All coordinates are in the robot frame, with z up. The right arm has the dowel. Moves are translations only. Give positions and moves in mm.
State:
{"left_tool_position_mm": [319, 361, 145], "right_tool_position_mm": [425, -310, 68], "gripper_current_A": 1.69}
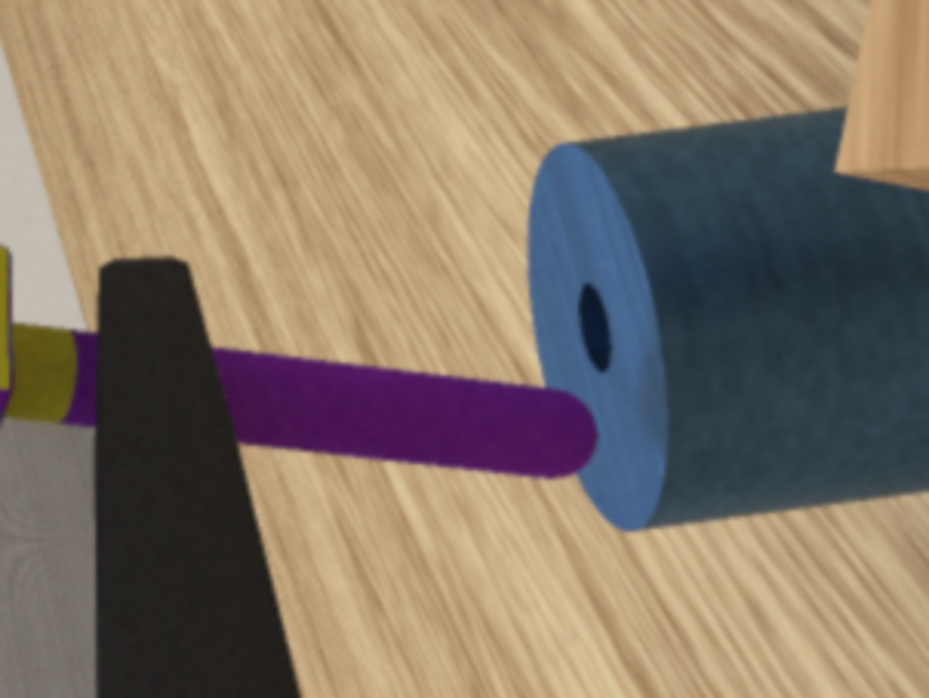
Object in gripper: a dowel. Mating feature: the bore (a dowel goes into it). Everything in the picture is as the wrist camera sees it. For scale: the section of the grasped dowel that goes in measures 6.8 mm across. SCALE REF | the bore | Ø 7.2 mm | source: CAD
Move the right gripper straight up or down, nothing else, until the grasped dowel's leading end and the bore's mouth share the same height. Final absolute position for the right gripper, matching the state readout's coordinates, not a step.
[425, -310, 64]

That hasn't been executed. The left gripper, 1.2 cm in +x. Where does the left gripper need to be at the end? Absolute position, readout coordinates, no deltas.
[331, 361, 145]
